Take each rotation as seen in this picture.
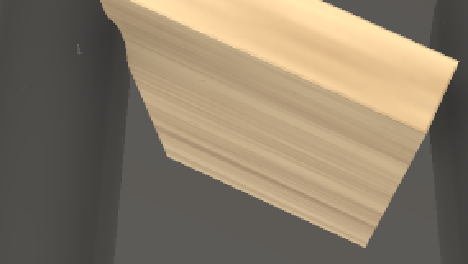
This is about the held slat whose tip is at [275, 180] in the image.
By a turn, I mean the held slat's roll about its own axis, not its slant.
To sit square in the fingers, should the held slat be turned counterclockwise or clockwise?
Counterclockwise
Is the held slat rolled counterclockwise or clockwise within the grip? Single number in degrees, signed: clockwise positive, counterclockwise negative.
25
